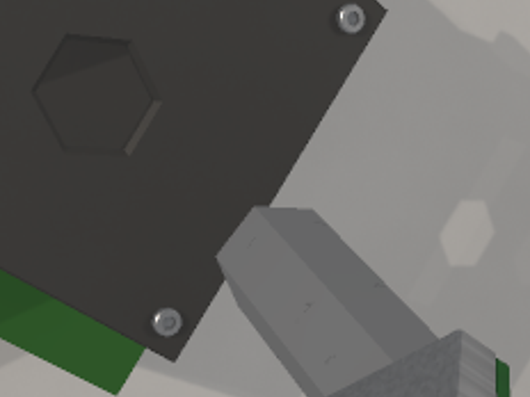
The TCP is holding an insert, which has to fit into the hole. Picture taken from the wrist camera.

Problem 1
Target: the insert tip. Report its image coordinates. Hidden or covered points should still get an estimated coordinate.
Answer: (273, 256)

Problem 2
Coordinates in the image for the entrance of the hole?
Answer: (98, 96)

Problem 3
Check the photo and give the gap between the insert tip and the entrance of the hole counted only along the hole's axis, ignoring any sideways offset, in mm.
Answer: 32 mm

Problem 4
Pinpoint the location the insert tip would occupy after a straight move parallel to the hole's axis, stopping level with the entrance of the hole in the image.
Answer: (188, 215)

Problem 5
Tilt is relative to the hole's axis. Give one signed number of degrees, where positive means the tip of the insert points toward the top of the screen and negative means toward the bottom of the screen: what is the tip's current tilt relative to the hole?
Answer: 13

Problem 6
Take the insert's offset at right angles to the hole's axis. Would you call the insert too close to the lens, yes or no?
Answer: No

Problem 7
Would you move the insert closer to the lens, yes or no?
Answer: Yes

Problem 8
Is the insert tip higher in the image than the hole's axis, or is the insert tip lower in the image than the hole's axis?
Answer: Lower

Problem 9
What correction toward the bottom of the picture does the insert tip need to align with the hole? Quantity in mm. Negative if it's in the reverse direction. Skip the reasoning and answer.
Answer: -12
